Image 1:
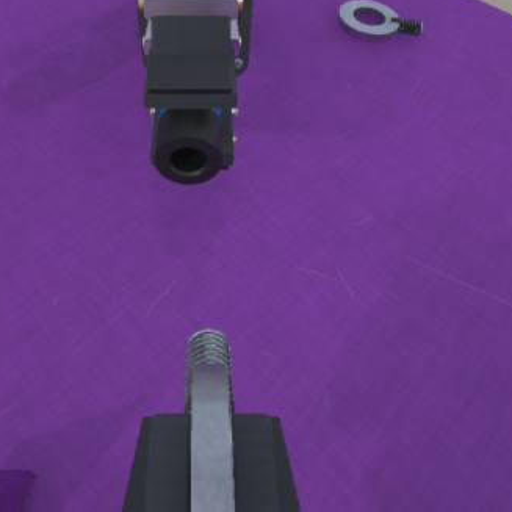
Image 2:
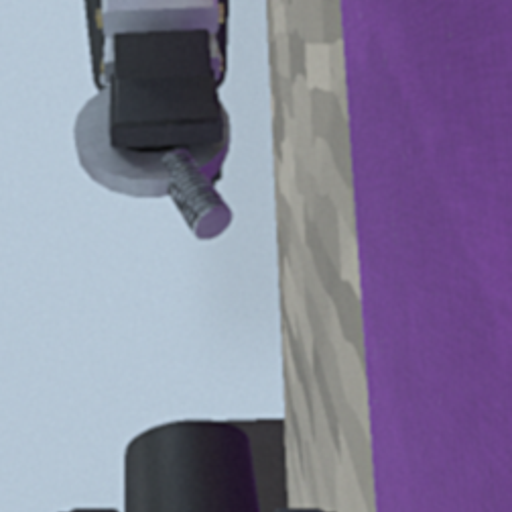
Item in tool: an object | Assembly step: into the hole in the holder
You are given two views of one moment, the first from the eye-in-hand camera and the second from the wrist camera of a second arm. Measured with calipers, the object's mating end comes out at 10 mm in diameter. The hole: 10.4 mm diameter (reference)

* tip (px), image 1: (208, 345)
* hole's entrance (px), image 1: (188, 161)
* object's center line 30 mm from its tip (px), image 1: (210, 476)
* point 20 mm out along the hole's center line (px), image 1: (186, 218)
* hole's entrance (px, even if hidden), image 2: (187, 450)
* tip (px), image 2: (213, 224)
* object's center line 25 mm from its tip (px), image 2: (166, 152)
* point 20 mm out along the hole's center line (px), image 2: (179, 332)
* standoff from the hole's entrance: 48.5 mm
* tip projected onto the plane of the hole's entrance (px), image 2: (244, 462)
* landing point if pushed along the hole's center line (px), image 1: (208, 183)
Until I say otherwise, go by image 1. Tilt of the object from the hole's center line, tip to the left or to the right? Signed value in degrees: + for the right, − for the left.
0
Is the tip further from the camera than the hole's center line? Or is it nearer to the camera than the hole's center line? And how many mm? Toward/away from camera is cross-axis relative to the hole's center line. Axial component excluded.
further, 9.0 mm
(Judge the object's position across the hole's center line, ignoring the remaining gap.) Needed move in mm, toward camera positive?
9.0 mm
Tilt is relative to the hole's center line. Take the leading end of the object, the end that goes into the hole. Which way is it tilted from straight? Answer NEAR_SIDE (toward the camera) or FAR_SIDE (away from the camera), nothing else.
FAR_SIDE
